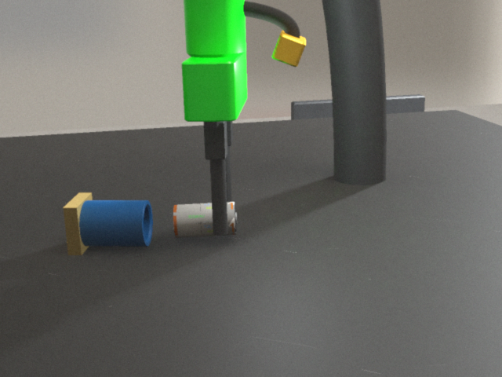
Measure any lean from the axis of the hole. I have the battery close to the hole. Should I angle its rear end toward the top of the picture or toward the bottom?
Bottom

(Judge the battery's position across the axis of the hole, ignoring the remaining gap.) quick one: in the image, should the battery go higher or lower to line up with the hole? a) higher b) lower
b

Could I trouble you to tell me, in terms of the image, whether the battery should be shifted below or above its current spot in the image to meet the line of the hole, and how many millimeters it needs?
Below, 1.9 mm

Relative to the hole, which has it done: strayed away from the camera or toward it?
away

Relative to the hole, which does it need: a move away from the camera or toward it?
toward

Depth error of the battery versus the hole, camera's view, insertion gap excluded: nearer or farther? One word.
farther

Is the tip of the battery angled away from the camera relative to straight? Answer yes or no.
no

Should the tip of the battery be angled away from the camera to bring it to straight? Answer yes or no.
yes

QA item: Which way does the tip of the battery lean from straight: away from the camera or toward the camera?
The tip leans 4° toward the camera.
